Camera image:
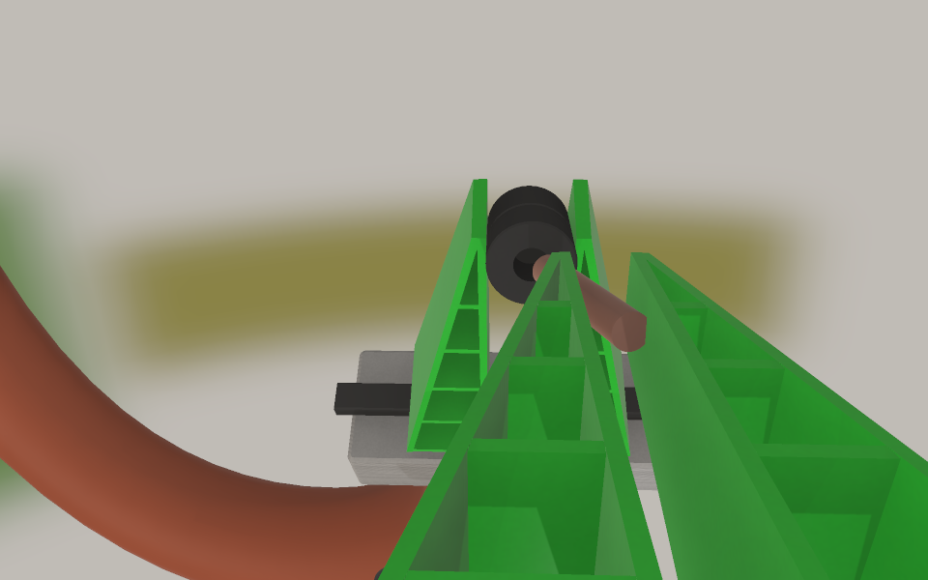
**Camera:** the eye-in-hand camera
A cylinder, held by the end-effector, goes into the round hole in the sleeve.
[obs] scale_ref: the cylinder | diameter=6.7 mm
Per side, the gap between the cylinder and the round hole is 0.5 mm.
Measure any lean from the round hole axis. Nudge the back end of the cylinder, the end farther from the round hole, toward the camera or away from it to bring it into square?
Away from it

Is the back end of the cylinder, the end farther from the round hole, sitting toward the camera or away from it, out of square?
Toward the camera

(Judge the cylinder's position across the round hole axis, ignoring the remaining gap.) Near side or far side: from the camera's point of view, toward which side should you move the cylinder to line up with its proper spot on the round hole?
Near side

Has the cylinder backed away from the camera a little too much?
Yes

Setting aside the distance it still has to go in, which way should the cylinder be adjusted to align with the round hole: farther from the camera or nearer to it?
Nearer

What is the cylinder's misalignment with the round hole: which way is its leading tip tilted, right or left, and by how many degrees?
Left, 17 degrees

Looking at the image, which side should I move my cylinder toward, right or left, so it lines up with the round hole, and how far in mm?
Left, 3.3 mm
